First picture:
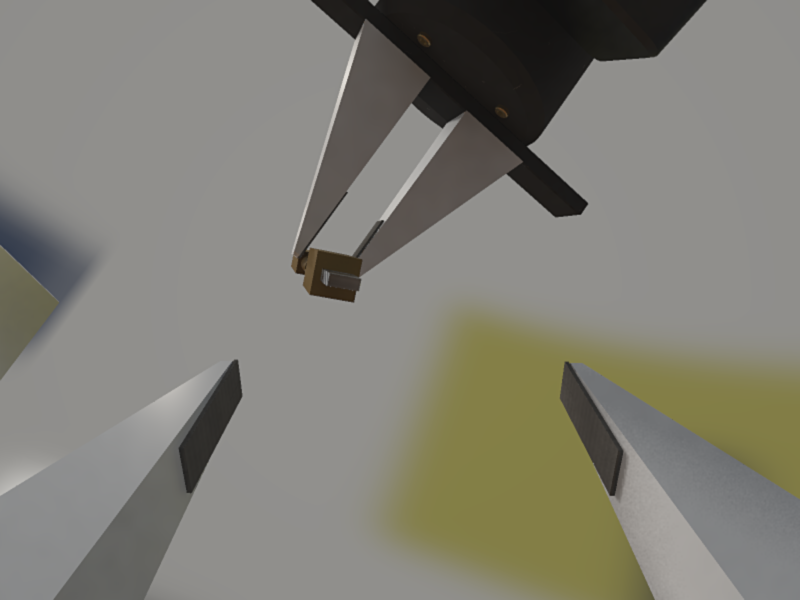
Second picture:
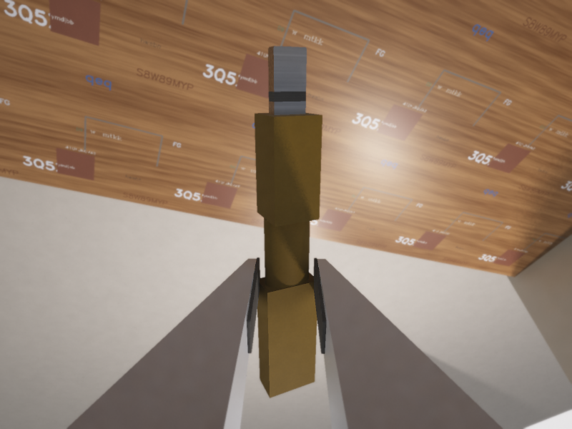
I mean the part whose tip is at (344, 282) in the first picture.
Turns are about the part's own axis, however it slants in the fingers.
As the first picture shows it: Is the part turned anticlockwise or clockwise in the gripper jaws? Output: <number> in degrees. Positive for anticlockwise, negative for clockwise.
+25.2
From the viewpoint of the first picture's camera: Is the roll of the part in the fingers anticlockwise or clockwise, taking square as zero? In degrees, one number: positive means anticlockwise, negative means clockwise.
+25.2
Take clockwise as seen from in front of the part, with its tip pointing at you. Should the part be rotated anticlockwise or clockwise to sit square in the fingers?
clockwise
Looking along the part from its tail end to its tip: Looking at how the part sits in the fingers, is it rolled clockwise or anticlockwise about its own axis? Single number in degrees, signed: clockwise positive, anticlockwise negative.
+25.2
